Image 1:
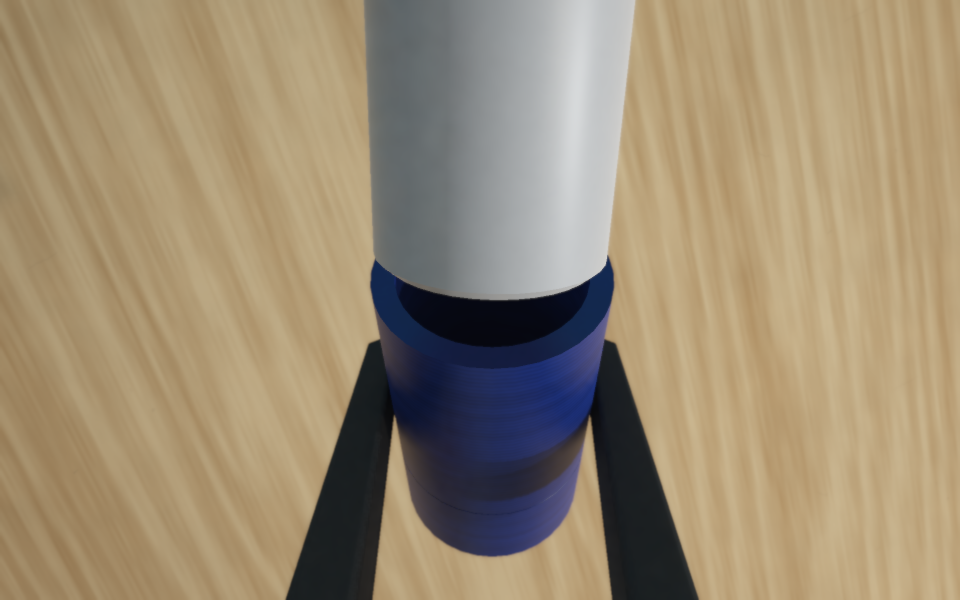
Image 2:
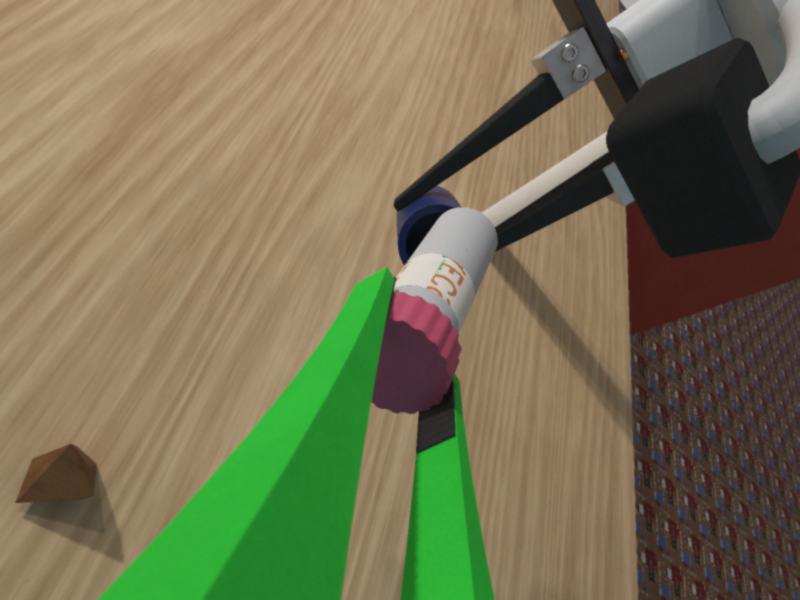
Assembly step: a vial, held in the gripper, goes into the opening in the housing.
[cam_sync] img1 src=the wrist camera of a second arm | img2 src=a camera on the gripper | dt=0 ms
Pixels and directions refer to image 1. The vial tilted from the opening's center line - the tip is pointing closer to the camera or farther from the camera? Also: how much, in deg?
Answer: closer, 23 degrees
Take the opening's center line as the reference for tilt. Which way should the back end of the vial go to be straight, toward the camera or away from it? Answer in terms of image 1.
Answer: Toward the camera, by 23°.
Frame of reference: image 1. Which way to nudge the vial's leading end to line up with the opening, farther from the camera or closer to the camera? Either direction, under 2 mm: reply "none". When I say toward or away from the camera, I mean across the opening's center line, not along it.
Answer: farther
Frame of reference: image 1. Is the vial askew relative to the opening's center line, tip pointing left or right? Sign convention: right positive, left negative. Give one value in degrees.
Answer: -2
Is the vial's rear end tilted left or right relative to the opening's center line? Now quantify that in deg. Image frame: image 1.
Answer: right, 2 degrees
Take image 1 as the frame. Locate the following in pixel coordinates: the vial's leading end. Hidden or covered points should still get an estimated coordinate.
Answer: [490, 258]
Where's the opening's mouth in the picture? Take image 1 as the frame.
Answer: [492, 271]
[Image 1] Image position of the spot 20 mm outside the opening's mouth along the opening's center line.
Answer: [492, 125]
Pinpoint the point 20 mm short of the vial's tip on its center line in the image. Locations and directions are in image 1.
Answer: [497, 37]
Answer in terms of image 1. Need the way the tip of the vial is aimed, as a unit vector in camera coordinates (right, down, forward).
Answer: [-0.03, 0.92, 0.39]
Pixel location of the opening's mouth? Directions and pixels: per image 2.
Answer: [437, 244]
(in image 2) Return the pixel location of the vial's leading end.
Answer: [465, 237]
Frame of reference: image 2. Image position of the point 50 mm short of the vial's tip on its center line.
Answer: [422, 313]
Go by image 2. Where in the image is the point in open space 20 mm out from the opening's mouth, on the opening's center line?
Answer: [442, 259]
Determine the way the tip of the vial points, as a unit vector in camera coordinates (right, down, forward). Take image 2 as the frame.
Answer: [0.33, -0.50, 0.80]
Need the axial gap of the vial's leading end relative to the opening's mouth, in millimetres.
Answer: 11.4 mm
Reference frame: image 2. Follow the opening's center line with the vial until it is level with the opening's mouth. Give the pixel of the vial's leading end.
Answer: [461, 229]
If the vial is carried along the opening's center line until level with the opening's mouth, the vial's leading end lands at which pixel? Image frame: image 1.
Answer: [490, 334]
